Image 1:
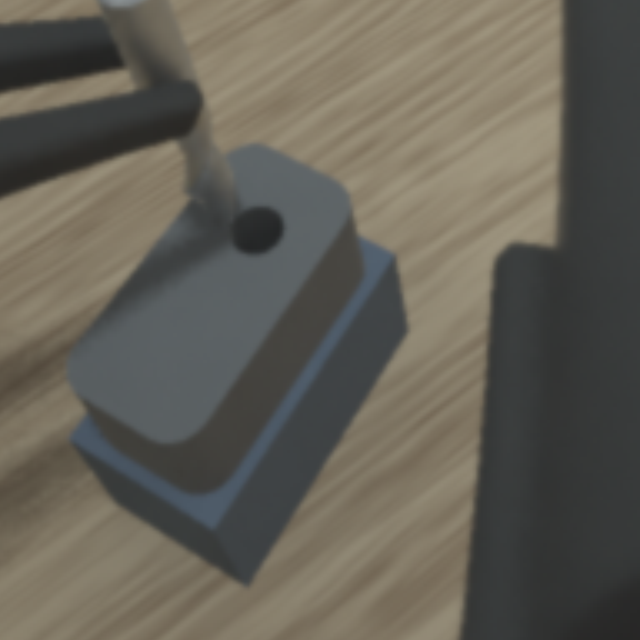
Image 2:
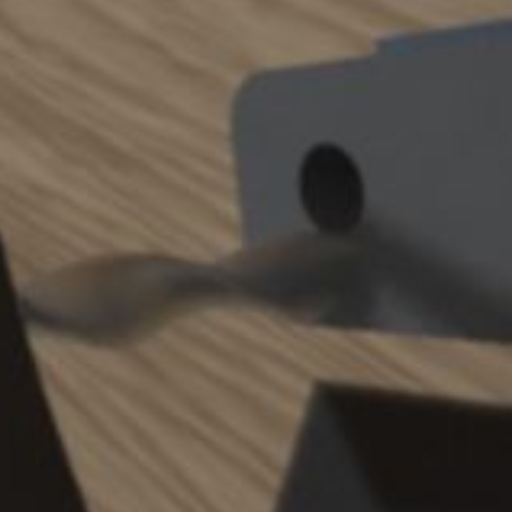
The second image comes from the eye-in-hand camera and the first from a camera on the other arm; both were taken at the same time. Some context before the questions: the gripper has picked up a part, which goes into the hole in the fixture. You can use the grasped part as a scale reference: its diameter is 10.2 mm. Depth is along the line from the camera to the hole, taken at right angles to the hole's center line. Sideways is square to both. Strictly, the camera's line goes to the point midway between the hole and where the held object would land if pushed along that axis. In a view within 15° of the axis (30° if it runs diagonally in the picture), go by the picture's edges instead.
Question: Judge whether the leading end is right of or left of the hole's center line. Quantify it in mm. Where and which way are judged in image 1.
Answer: Left, 5.7 mm

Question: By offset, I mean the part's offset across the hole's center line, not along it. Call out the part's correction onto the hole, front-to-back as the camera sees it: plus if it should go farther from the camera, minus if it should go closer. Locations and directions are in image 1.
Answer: -7.5 mm

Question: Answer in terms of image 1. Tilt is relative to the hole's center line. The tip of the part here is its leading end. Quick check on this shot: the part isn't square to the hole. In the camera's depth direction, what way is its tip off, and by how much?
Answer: Away from the camera, 4°

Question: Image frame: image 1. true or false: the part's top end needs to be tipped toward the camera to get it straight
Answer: false
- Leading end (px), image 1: (218, 209)
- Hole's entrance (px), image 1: (257, 230)
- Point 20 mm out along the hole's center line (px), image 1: (239, 178)
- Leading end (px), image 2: (337, 272)
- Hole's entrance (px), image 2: (330, 189)
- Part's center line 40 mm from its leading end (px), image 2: (45, 310)
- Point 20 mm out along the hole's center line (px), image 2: (187, 211)
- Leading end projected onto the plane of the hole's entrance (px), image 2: (341, 272)
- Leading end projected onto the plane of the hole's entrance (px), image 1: (218, 210)

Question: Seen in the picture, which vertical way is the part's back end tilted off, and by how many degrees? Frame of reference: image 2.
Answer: Up, 2°
